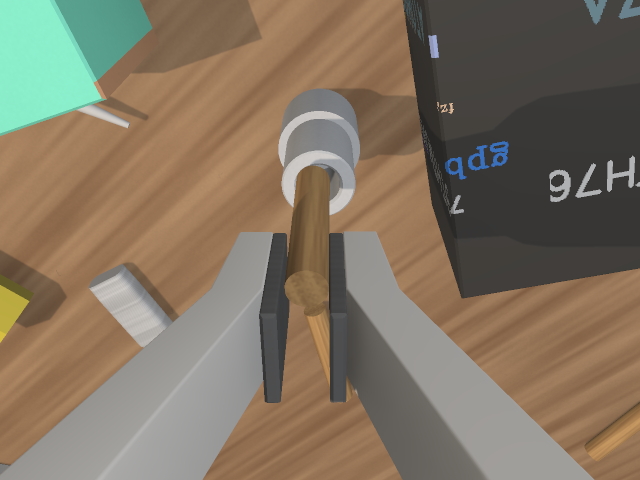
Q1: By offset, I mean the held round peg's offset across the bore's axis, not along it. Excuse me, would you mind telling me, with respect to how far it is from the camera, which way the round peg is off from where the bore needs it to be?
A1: Too near the camera
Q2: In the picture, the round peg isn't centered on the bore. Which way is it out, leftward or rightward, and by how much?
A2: Leftward, 1.2 mm
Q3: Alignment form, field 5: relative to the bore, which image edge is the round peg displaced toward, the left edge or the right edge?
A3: Left edge
